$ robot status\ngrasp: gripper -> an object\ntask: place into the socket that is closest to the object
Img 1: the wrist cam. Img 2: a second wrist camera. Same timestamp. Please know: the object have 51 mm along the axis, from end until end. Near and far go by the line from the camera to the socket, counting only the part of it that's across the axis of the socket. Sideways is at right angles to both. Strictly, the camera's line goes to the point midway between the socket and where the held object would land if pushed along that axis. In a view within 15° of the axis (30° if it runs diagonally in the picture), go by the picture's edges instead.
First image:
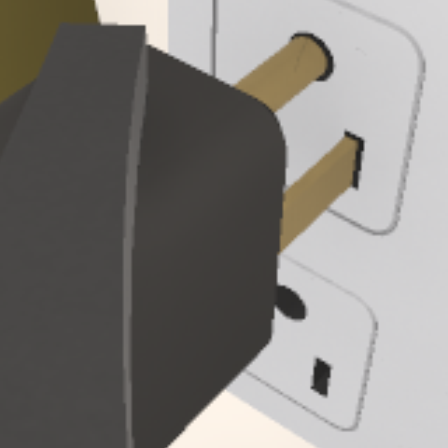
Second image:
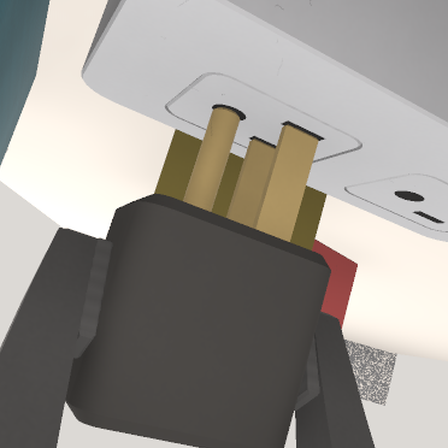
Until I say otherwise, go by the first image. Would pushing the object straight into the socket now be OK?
Yes. It's lined up and straight, so slide it straight in.
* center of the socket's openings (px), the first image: [306, 100]
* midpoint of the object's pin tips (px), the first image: [306, 98]
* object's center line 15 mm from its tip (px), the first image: [220, 171]
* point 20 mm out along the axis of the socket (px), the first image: [189, 200]
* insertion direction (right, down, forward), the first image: [0.60, -0.55, 0.58]
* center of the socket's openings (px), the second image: [259, 126]
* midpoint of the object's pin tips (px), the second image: [257, 127]
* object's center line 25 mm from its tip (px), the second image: [214, 267]
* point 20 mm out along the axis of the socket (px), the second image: [225, 238]
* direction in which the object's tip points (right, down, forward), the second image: [0.27, -0.94, 0.20]
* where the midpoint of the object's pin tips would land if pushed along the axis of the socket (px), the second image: [258, 126]
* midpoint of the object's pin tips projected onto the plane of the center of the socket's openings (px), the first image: [307, 97]
